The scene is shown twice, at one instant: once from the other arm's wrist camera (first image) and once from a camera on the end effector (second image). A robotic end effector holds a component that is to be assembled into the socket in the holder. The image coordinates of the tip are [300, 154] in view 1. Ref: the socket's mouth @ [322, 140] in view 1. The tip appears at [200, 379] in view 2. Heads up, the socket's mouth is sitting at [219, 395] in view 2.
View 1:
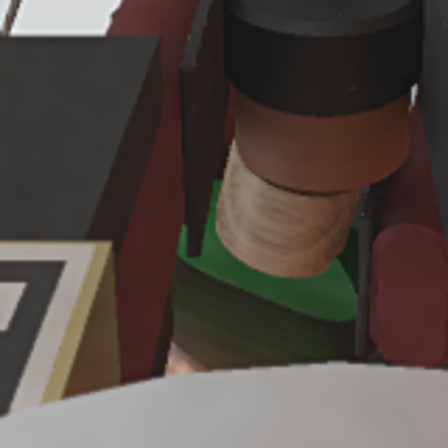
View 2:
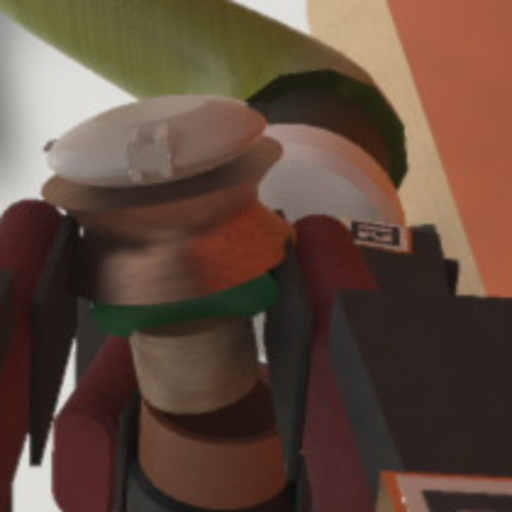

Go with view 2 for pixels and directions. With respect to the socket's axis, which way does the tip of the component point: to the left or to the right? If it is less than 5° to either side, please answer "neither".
Right
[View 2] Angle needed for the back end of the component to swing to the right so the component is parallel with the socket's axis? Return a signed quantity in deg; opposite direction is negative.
13
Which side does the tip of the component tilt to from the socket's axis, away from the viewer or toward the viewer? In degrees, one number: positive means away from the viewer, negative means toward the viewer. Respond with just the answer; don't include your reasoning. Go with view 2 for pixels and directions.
0
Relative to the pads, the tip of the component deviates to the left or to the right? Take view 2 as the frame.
Right
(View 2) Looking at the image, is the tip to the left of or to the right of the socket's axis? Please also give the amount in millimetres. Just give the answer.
Left, 3 mm
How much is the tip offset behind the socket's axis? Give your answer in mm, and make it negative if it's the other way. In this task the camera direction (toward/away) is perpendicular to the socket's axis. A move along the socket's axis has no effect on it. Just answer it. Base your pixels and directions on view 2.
1
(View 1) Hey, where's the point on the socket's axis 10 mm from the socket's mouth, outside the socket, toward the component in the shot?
[322, 200]
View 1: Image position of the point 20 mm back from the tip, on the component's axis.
[269, 266]
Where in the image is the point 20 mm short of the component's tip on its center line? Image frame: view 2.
[180, 266]
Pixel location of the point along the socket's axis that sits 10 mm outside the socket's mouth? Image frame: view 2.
[224, 340]
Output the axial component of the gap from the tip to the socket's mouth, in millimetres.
2 mm
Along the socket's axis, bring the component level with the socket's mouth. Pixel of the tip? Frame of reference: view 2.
[199, 392]
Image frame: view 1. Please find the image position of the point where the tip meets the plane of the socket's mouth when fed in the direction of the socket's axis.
[300, 139]
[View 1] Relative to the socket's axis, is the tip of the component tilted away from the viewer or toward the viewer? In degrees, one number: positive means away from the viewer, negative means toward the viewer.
-2
